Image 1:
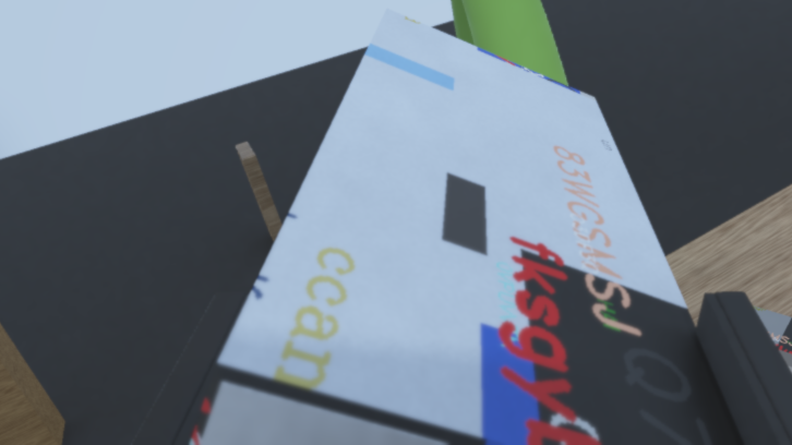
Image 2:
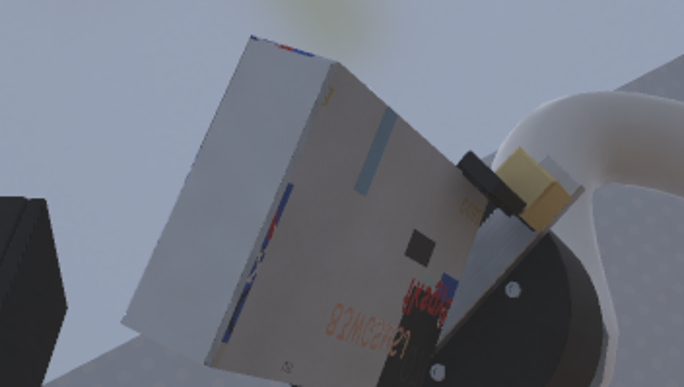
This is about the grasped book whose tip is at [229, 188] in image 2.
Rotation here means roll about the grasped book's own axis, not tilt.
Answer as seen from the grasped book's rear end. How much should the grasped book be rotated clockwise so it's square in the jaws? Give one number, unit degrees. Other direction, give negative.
-24
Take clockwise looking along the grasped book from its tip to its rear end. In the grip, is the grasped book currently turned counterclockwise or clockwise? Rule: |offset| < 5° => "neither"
counterclockwise
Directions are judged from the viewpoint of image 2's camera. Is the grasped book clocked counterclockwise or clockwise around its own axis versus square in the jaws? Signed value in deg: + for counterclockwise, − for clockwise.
24
